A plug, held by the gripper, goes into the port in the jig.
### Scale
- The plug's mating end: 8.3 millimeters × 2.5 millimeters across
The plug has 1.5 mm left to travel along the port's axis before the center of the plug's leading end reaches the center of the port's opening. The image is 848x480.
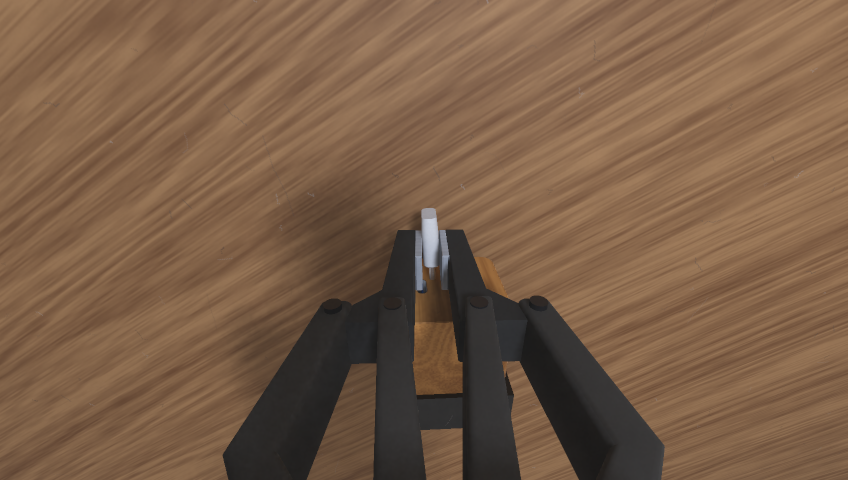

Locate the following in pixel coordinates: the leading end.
[432, 274]
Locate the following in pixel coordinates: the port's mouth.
[422, 286]
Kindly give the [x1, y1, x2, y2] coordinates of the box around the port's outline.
[417, 280, 426, 293]
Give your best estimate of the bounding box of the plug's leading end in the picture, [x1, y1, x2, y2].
[429, 269, 435, 280]
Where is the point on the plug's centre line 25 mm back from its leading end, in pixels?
[429, 218]
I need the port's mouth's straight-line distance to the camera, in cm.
13.2 cm
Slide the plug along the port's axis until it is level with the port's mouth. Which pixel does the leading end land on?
[432, 277]
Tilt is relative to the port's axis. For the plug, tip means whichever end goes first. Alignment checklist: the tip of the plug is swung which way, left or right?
right
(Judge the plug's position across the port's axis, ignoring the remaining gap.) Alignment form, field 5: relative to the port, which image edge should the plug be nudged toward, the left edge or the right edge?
Left edge
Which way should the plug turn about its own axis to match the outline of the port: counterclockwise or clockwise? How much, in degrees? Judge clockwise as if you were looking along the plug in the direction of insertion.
counterclockwise, 2°
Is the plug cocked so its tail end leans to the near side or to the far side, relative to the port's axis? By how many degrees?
0°
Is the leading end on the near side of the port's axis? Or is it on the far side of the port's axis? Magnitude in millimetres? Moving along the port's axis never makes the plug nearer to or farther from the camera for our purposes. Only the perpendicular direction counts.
far side, 6.1 mm
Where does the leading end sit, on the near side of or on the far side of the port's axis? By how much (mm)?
far side, 6.1 mm
